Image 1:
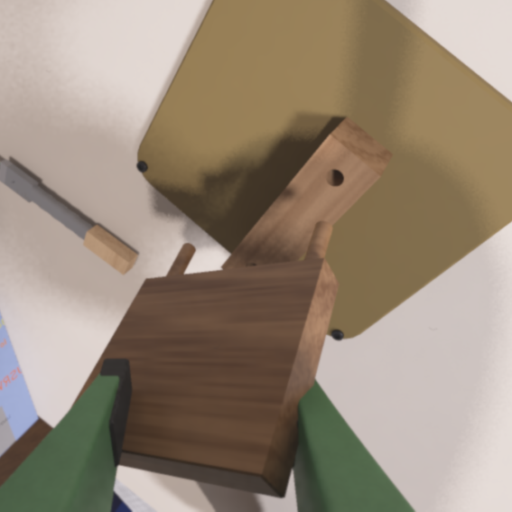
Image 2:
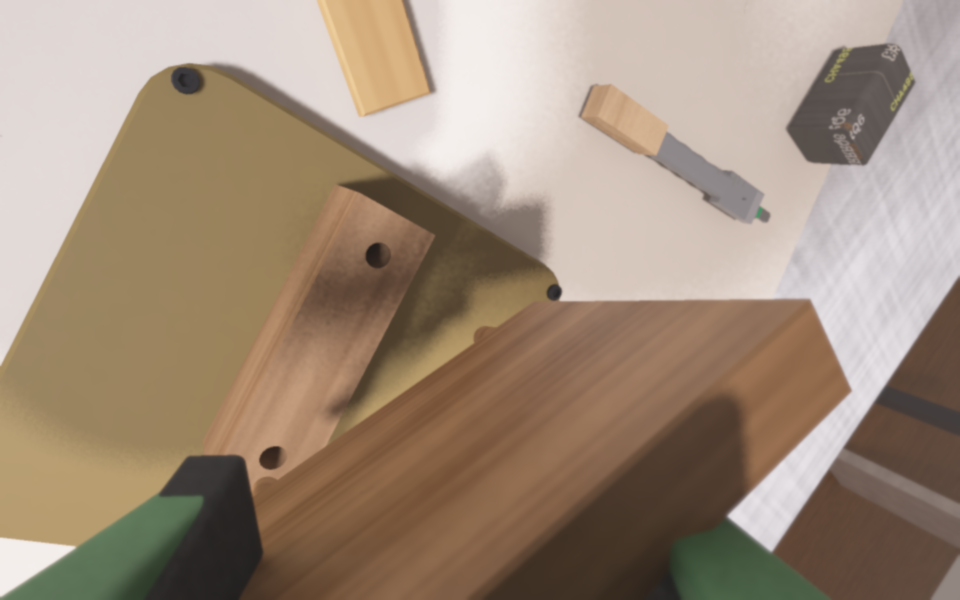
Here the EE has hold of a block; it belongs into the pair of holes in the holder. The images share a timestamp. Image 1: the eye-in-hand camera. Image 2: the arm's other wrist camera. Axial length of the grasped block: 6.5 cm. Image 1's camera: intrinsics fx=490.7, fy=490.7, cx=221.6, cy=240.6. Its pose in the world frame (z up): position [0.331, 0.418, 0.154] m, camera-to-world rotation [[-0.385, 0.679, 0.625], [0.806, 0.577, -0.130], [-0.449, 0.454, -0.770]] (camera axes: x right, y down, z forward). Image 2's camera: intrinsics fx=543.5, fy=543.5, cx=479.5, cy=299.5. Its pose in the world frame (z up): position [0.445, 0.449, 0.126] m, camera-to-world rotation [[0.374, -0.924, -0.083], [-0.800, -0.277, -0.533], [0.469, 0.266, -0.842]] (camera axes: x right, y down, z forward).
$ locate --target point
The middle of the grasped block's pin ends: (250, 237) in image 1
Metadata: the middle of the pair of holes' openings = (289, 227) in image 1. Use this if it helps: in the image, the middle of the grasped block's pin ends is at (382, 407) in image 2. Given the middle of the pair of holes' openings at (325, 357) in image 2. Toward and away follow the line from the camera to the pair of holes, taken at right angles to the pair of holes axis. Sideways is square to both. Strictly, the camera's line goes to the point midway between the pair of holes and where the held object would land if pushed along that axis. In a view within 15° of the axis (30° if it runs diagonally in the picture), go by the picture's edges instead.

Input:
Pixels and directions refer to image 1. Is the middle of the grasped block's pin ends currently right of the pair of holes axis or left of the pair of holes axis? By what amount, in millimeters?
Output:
left, 7 mm

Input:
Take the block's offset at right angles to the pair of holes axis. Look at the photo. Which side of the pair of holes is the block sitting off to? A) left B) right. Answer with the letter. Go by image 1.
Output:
A

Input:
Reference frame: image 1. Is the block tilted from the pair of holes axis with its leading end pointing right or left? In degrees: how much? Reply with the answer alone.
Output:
left, 14°

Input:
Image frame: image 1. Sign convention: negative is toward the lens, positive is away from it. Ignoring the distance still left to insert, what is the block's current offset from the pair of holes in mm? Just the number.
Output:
-1

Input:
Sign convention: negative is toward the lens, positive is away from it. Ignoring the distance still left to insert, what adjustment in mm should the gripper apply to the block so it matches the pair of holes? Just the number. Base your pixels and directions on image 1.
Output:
1

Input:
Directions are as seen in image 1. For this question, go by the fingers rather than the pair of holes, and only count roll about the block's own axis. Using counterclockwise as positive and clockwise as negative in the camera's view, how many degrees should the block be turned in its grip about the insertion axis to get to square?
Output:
-31°

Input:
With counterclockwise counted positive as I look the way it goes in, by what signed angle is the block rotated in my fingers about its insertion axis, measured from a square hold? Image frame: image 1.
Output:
31°

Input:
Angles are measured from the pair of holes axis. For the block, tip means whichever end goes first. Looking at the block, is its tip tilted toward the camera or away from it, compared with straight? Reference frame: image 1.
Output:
toward

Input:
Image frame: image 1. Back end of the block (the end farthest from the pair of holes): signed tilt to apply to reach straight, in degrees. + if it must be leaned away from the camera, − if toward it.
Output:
-12°

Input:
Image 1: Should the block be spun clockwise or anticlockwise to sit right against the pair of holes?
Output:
anticlockwise

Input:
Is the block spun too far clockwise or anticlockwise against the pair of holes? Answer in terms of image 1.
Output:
clockwise
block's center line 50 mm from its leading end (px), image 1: (181, 397)
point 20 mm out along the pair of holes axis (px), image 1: (265, 259)
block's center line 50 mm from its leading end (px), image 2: (489, 507)
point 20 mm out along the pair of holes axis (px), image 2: (353, 400)
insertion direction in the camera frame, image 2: [-0.47, -0.27, 0.84]
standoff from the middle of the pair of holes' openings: 17 mm
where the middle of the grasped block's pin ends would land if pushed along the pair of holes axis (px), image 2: (355, 370)
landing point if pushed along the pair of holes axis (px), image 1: (273, 212)
